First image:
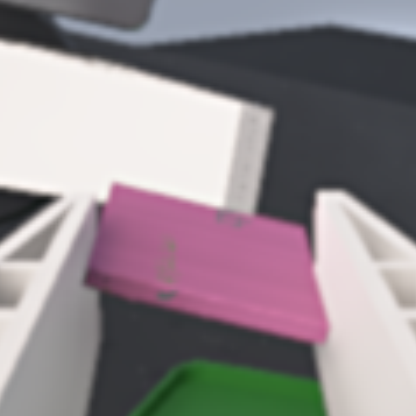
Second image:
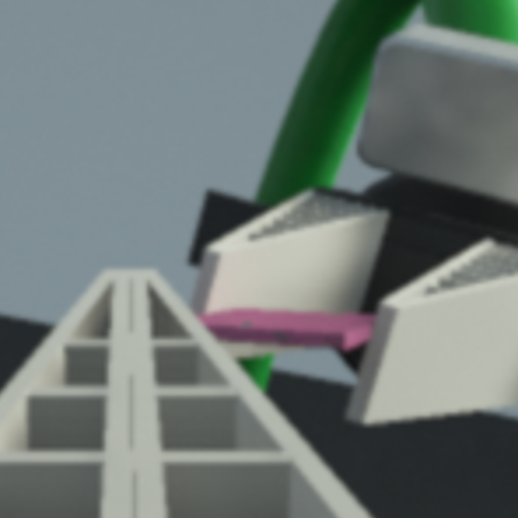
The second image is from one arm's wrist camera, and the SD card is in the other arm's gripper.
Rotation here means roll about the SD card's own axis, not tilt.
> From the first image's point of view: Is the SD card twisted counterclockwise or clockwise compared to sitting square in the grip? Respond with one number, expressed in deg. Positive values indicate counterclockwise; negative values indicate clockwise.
-14
